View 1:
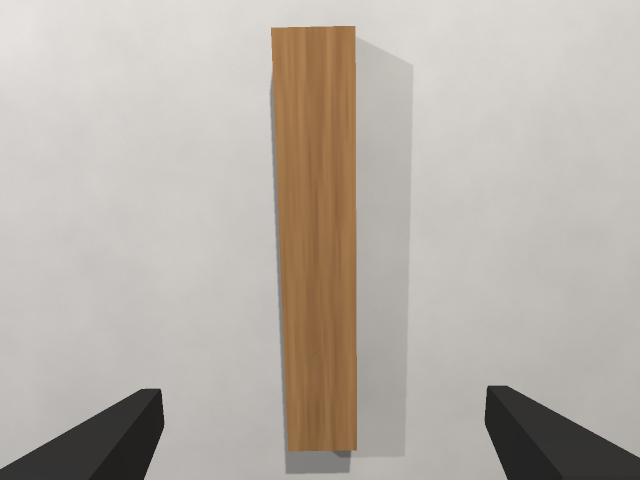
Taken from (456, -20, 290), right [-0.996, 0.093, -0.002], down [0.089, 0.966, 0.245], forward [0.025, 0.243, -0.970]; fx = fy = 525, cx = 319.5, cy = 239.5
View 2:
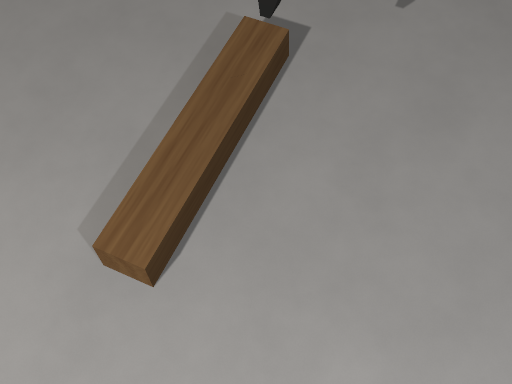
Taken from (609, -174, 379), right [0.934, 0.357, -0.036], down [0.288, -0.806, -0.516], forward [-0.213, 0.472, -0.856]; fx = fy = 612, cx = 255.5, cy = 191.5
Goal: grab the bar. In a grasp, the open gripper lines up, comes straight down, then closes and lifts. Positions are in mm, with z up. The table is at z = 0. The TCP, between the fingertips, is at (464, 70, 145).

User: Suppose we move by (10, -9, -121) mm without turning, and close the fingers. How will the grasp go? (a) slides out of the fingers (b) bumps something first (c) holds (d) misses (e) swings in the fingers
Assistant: c
